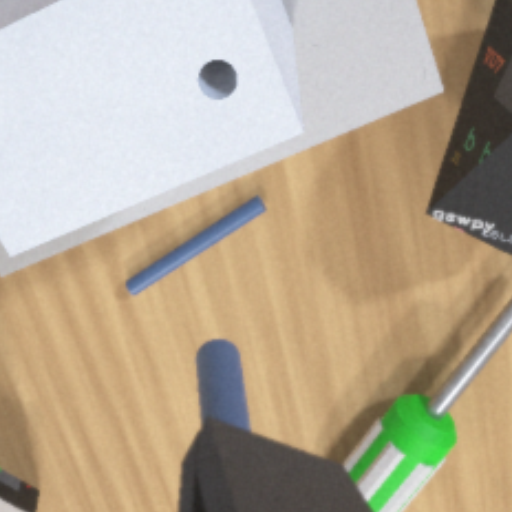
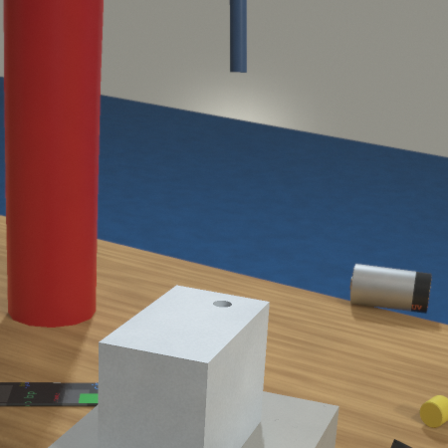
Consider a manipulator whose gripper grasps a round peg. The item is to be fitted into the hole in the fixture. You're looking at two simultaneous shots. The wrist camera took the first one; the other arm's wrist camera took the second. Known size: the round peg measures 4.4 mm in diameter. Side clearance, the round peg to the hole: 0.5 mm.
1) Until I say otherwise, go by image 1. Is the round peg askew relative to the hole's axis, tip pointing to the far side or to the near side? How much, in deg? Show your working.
Tip at (218, 359)
10 mm back along its center line: (223, 408)
If it were straight, that would be at (217, 421)
The difference has a component of 12.2 px to the near side
At about 8.9 px/mm, that's 12.2 / 8.9 = 1.4 mm
Its back end leans asin(1.4 / 10) = 8° that way, so its tip points to the far side
Answer: 8° to the far side
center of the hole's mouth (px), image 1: (217, 79)
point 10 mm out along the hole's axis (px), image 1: (217, 110)
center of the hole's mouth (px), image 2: (222, 303)
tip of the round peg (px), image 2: (238, 72)
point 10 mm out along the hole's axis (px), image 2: (224, 271)
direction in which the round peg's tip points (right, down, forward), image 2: [-0.03, 0.98, 0.20]
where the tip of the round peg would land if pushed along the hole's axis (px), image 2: (225, 304)
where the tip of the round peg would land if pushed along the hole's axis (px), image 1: (220, 85)
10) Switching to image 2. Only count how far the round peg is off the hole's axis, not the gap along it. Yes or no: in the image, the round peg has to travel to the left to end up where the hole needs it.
Yes
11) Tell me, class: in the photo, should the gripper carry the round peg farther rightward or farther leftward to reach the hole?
It should carry it farther leftward.
